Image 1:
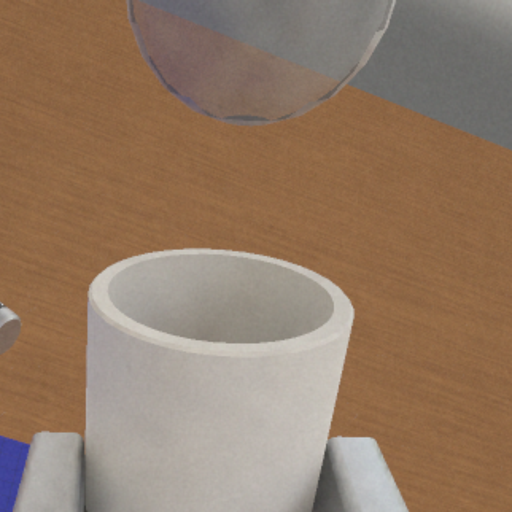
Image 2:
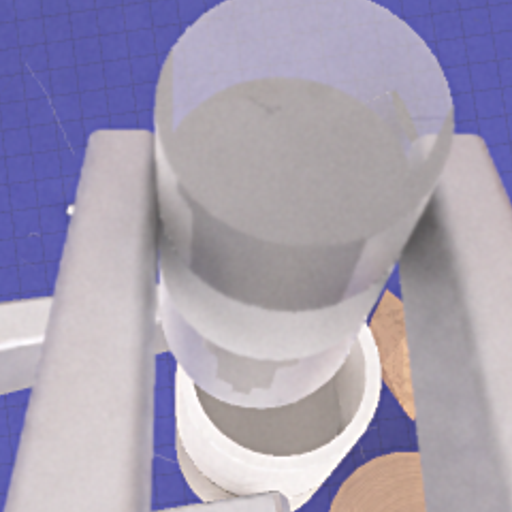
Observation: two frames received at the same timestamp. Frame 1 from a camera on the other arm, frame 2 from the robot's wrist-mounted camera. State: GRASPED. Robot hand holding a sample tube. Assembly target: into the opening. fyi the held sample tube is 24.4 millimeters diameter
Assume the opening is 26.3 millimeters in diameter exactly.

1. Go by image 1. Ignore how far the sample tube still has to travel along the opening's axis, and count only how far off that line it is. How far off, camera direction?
5 mm too close to the camera.
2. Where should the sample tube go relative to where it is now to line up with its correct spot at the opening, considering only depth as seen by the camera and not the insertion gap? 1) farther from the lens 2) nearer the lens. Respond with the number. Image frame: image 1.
1
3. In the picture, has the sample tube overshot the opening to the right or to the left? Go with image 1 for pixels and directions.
It has overshot to the right.
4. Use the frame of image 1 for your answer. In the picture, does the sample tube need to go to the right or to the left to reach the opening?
It needs to go to the left.
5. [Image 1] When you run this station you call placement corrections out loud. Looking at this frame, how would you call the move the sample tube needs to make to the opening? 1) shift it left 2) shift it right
1
